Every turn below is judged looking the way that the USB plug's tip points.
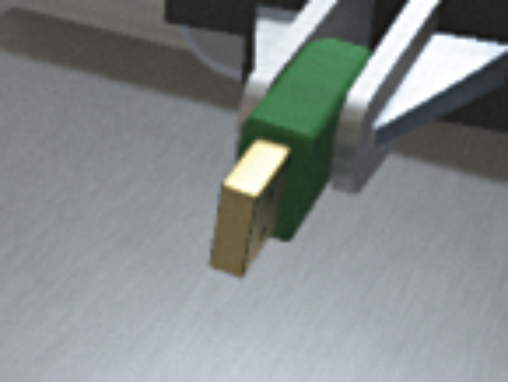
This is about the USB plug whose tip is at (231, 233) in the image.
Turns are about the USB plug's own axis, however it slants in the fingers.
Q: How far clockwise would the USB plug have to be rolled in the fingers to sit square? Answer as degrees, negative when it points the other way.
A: 7

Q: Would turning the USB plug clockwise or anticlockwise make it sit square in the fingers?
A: Clockwise

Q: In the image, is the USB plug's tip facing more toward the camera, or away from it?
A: Toward
